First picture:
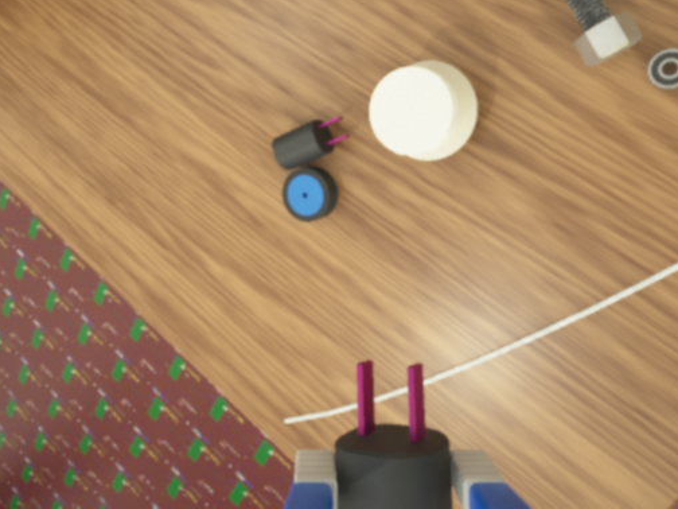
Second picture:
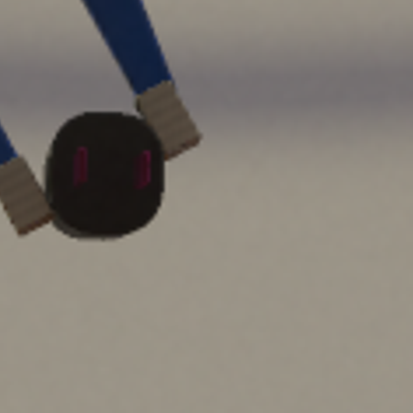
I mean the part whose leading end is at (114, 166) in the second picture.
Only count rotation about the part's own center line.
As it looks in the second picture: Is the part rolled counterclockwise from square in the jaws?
No
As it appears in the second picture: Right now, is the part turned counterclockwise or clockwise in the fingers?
Clockwise
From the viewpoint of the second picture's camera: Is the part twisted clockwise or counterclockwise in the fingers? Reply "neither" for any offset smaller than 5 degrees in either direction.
Clockwise
